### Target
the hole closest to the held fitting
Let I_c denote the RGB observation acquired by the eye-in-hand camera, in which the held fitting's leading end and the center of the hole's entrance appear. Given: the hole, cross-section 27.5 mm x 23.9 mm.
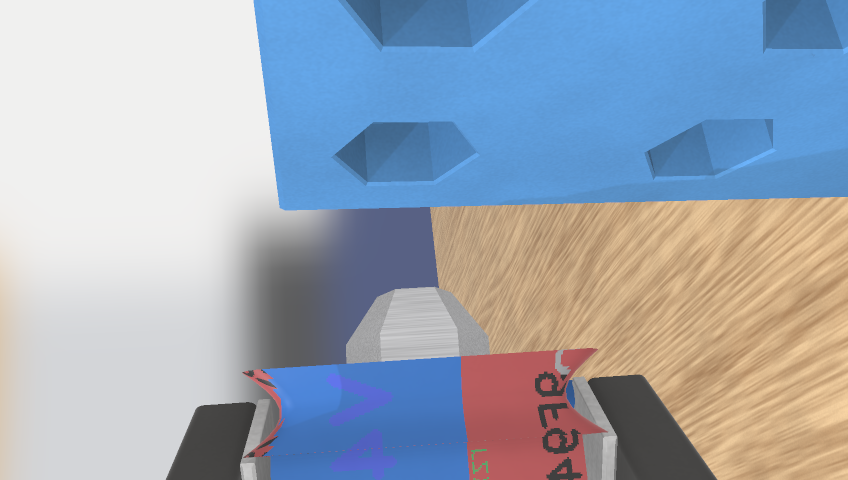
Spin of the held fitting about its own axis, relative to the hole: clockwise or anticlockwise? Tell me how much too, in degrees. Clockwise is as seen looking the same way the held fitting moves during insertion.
anticlockwise, 6°

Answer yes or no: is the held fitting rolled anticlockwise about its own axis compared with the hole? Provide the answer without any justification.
yes

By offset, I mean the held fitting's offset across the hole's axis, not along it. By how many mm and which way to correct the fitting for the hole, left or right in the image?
0.8 mm right

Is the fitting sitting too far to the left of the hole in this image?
Yes

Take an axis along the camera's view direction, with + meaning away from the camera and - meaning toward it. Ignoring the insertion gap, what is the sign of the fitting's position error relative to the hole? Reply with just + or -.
+

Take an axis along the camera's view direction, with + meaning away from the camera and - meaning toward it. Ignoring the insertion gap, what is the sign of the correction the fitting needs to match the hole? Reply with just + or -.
-

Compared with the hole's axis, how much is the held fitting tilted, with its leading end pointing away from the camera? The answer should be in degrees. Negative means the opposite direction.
-7

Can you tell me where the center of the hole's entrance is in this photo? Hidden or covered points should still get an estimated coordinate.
(406, 156)

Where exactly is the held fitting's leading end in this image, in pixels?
(414, 294)

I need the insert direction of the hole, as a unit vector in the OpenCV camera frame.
[-0.08, -0.92, 0.38]

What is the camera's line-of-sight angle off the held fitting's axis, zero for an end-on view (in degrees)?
78°

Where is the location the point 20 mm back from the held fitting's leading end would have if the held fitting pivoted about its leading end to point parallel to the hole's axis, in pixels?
(423, 400)

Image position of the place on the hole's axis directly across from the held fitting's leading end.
(417, 280)
